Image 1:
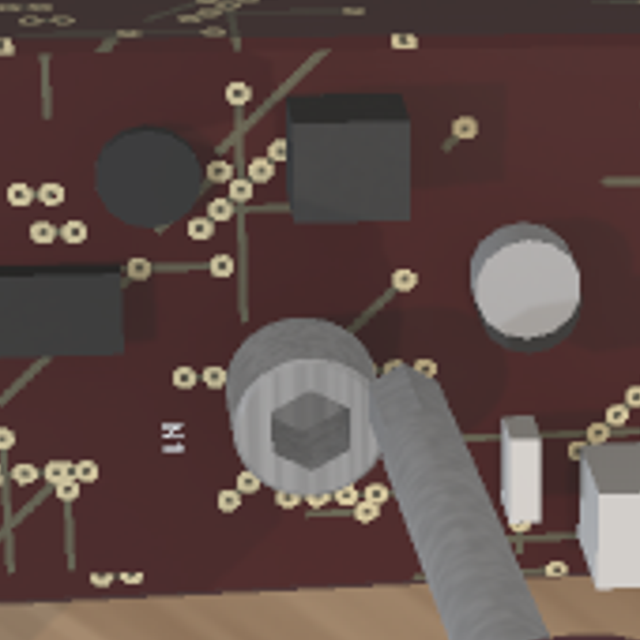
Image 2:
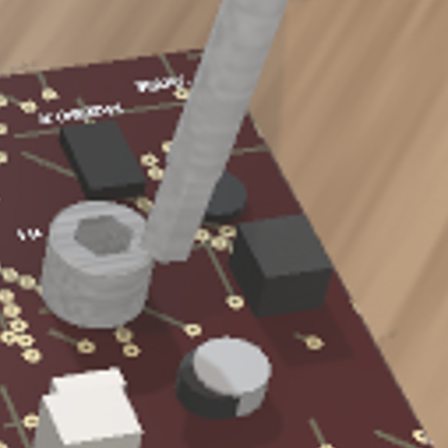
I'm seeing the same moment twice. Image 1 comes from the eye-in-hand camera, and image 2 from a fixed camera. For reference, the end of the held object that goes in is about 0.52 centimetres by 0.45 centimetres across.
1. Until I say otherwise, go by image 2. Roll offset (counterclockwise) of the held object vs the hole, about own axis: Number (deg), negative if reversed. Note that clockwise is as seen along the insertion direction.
0

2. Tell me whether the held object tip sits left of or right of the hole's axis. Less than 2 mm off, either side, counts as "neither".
right

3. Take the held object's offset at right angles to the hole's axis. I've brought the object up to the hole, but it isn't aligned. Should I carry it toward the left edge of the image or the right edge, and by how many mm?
The left edge, 5.7 mm

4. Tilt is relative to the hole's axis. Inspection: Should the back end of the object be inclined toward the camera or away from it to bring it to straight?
The back end should be inclined 3° toward the camera.

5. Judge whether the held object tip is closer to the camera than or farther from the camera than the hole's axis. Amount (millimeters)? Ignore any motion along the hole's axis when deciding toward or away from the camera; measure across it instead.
3.5 mm closer

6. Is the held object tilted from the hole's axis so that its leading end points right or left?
left

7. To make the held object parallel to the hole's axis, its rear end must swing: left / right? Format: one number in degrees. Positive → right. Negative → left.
-6
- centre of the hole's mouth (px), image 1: (311, 430)
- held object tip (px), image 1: (402, 399)
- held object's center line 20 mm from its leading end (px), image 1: (443, 500)
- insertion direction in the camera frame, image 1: [-0.25, -0.48, 0.84]
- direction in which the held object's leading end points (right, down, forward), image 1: [-0.26, -0.38, 0.89]
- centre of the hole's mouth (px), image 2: (103, 235)
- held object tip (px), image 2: (164, 247)
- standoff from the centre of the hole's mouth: 3.1 mm
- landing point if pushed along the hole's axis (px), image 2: (159, 271)
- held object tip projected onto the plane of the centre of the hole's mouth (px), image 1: (397, 380)
